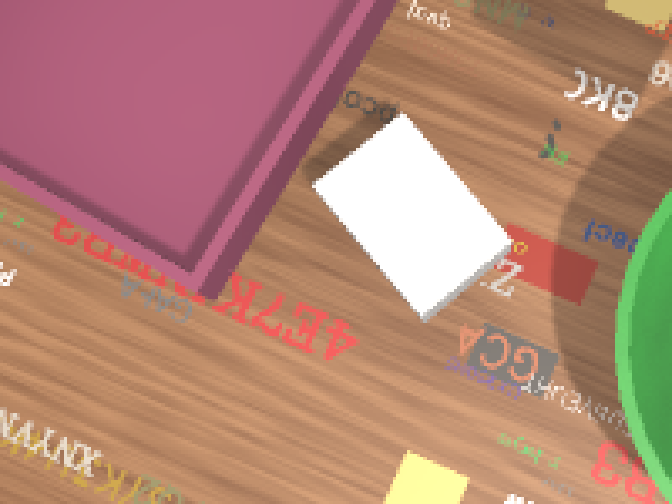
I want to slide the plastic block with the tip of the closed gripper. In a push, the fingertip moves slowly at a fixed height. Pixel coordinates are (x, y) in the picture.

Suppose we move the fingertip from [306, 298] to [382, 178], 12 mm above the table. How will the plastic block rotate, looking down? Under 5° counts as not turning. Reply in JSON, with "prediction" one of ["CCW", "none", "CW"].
{"prediction": "CW"}

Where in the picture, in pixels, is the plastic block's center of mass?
[413, 220]

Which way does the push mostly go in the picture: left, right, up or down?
up
